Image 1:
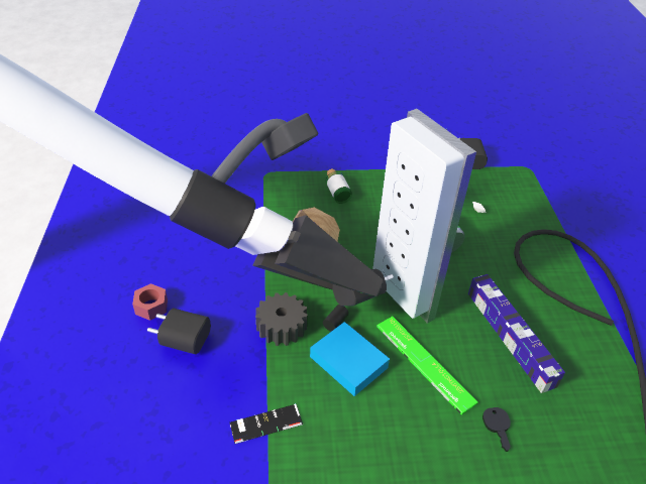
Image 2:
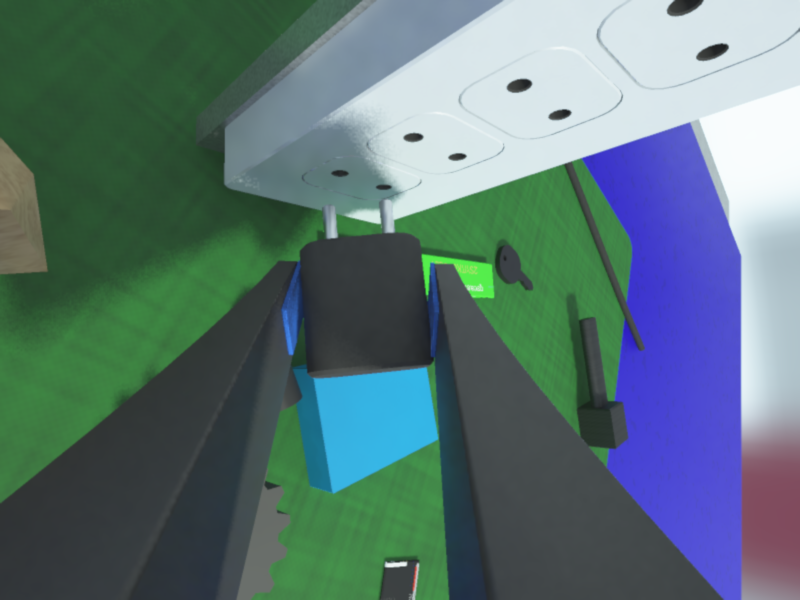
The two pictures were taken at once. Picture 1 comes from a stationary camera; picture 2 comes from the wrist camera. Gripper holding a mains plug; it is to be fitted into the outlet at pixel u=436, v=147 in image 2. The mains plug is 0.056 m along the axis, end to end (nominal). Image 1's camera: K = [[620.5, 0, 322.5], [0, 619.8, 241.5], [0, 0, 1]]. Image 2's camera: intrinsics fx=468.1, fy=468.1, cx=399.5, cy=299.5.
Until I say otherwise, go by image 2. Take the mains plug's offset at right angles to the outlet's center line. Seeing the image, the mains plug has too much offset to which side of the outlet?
The left

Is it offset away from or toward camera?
Away

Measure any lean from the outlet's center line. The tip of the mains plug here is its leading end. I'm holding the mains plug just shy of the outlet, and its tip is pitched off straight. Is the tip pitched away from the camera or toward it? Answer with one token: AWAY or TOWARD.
AWAY

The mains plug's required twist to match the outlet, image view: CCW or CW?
CW

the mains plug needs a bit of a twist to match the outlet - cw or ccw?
cw

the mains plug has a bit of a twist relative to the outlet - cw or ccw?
ccw

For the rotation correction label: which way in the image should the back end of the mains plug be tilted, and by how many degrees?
Left, 4°

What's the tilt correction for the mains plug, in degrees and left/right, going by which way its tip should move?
4° right
